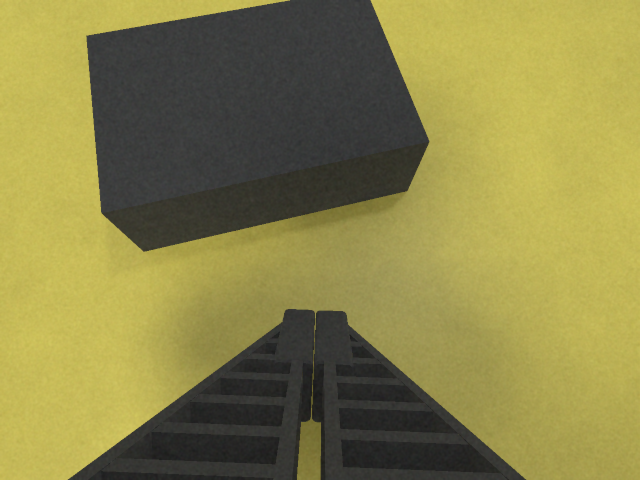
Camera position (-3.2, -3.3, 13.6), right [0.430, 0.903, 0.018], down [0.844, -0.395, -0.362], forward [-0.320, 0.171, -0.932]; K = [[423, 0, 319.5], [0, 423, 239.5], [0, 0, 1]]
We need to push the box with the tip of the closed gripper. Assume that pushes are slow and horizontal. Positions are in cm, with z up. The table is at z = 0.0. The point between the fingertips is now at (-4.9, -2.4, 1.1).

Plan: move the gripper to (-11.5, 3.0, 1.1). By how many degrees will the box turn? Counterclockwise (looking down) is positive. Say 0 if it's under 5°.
36

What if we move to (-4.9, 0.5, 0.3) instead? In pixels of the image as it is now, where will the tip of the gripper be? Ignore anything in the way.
(396, 298)
